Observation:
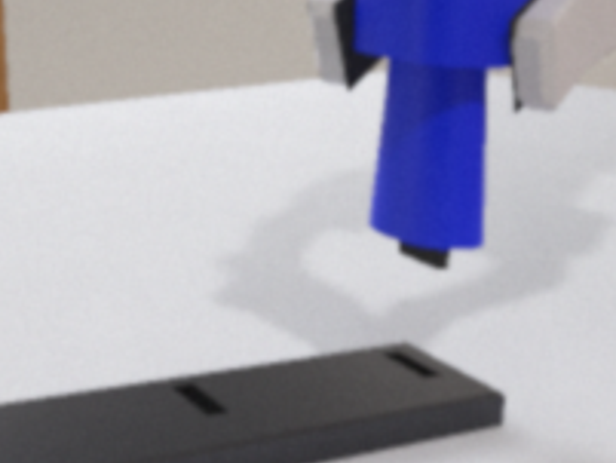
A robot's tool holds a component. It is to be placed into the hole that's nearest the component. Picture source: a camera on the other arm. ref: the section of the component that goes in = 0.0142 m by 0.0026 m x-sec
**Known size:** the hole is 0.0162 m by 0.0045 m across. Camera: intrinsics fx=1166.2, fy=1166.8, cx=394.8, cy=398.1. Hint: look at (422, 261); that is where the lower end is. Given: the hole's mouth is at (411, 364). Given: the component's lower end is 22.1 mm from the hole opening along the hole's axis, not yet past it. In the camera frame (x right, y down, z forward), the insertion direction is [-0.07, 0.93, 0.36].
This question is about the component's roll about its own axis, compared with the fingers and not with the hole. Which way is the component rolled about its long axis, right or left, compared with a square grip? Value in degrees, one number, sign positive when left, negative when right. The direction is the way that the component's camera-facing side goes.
+28

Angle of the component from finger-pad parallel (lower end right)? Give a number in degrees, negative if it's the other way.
0
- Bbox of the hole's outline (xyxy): [381, 351, 443, 378]
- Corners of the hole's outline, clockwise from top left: (381, 353), (398, 351), (443, 375), (424, 378)
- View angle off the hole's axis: 71°
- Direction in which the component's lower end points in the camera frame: [-0.06, 0.93, 0.37]
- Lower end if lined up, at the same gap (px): (419, 261)
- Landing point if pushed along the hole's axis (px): (414, 364)
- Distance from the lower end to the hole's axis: 0.7 mm
